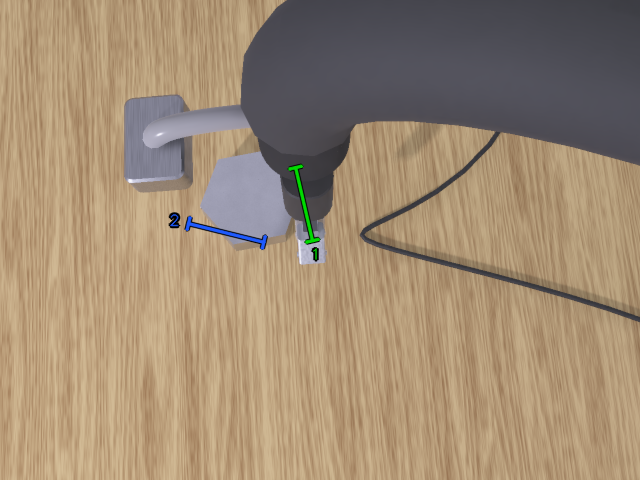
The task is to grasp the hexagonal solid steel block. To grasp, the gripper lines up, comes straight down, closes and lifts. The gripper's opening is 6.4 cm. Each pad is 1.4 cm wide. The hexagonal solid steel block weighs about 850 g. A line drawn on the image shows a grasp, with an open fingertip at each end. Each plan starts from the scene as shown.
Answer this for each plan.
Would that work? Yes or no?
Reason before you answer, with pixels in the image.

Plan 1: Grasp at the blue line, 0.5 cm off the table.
Open fingertips: (188, 223) and (263, 242)
Way in: a finger hits the hexagonal solid steel block at (264, 228).
Answer: No

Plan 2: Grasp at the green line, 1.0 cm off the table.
Open fingertips: (295, 167) and (312, 240)
Way in: clear.
The fingers overlap it by 1.4 cm from their tips.
They meet a corner or a slope.
That's too steep for friction to hold.
Answer: No
